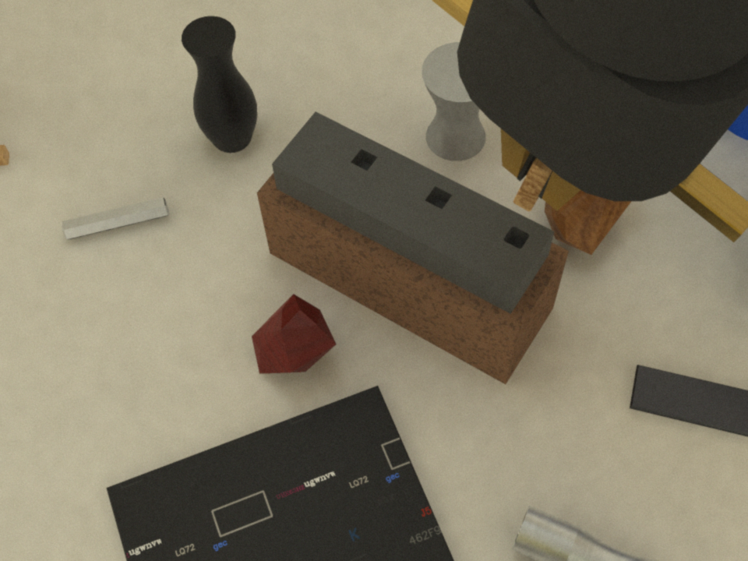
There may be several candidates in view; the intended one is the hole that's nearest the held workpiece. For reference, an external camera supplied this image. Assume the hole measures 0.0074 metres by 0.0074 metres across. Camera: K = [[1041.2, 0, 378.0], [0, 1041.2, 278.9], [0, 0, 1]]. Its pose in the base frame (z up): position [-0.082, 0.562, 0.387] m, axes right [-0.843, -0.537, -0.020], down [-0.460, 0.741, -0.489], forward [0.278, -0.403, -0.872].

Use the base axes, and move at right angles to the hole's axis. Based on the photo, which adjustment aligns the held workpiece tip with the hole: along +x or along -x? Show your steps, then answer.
Move right ≈ -0.7 mm, along [-0.94, -0.34, 0.00]
Move farther from the camera ≈ -7.9 mm, along [0.34, -0.94, 0.00]
x: -0.7 × -0.94 + -7.9 × 0.34 = -2.0 mm
=> -x
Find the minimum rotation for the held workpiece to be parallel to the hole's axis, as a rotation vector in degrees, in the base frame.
[1, 10, 0]
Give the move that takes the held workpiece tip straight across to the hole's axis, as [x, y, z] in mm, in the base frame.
[-2.1, 7.7, 0.0]
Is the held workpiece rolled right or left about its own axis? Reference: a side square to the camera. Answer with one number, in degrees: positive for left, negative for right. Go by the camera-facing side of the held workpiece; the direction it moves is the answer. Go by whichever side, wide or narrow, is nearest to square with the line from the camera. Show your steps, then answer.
Across its leading end, its midline runs from (517, 195) to (533, 204)
Square to the camera, that would run from (517, 196) to (533, 204)
So it's rolled about 2° left
=> 2
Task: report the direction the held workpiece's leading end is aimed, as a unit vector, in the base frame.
[0.18, -0.01, -0.98]
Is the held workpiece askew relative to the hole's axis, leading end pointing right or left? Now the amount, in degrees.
9° left
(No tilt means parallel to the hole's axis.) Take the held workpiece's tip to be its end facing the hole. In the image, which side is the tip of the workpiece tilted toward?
Left
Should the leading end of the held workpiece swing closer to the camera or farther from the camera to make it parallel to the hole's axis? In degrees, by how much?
4° closer
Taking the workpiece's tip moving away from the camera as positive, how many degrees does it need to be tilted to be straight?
-4°
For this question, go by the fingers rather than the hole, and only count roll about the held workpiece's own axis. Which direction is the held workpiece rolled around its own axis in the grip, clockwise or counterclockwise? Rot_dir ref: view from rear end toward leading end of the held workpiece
Counterclockwise
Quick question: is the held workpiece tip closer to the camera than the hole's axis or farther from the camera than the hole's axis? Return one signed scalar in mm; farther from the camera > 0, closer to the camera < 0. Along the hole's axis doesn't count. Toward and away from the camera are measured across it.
7.9
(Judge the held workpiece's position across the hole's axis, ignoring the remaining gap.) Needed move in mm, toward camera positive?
7.9 mm
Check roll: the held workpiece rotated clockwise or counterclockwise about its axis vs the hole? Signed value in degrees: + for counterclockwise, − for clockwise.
3
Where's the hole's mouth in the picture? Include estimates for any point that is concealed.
(516, 237)
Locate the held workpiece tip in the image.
(525, 200)
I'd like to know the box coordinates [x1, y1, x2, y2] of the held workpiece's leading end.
[513, 189, 537, 211]
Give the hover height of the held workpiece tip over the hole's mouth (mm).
12.8
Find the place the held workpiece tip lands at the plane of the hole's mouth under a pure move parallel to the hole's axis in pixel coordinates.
(521, 219)
